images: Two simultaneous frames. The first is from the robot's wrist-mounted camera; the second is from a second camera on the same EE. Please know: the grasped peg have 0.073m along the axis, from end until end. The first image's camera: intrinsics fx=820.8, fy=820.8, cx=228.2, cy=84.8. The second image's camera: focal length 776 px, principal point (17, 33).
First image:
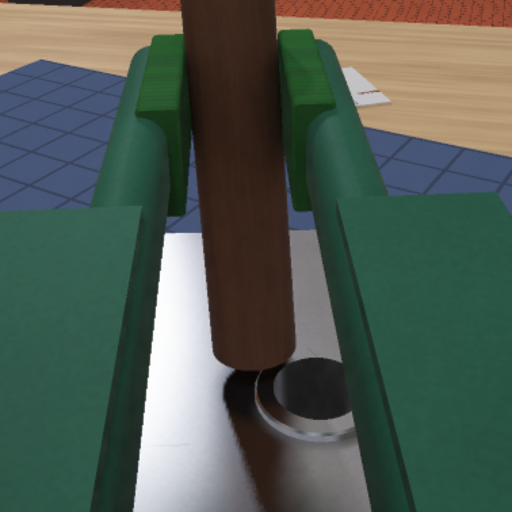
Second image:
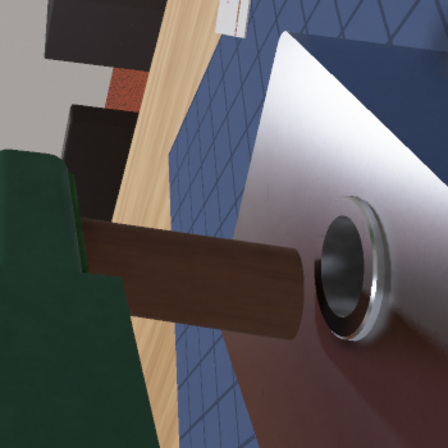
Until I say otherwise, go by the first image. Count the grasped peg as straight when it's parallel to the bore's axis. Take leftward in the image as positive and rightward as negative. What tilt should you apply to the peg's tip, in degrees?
2.3°
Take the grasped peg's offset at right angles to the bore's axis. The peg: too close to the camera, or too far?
Too far
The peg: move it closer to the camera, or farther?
Closer
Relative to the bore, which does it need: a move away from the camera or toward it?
toward
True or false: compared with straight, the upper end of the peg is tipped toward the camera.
False
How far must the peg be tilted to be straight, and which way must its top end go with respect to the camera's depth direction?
5.5 degrees, top end toward the camera
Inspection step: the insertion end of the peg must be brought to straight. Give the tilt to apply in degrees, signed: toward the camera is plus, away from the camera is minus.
-5.5°
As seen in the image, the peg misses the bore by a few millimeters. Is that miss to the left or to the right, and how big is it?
To the left, 12.0 mm
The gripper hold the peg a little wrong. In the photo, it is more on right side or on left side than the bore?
Left side
